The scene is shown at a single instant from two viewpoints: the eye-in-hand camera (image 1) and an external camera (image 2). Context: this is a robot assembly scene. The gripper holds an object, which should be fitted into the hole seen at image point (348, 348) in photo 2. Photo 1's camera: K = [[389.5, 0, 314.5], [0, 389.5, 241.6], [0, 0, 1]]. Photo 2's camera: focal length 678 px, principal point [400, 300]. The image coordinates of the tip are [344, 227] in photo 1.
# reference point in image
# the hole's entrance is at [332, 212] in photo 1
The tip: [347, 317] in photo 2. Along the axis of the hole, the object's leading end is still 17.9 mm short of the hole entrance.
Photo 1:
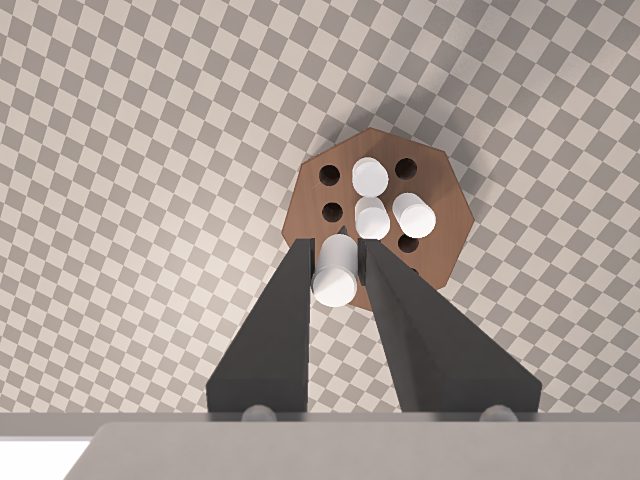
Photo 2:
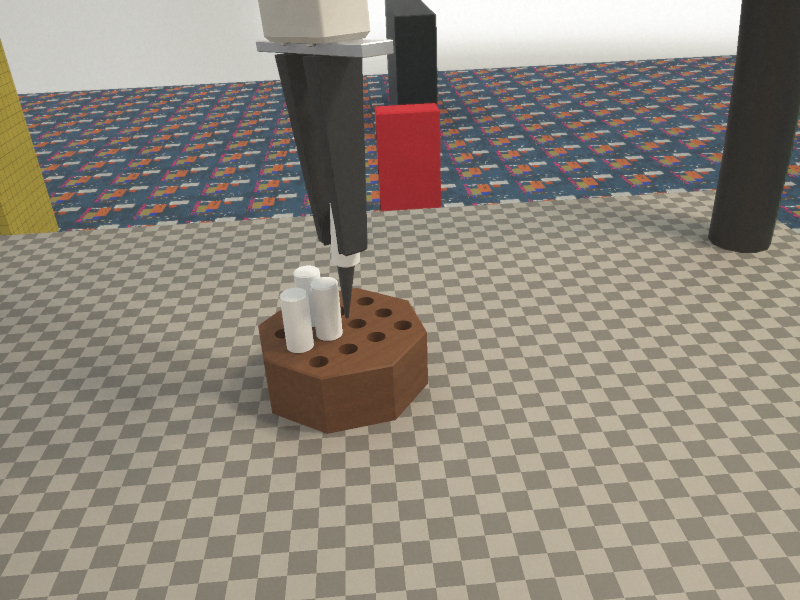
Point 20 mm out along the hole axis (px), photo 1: [330, 219]
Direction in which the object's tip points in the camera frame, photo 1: [0.12, -0.32, 0.94]
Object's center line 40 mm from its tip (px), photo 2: [345, 260]
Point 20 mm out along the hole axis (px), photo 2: [345, 321]
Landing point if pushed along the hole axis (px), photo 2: [349, 341]
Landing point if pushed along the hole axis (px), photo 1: [344, 220]

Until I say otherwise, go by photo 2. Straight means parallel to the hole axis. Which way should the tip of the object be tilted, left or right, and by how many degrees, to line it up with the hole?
Right, 3 degrees

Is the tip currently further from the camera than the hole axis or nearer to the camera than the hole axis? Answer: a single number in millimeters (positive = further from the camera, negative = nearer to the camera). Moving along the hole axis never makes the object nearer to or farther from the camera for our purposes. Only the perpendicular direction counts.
8.6

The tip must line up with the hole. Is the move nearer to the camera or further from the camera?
Nearer
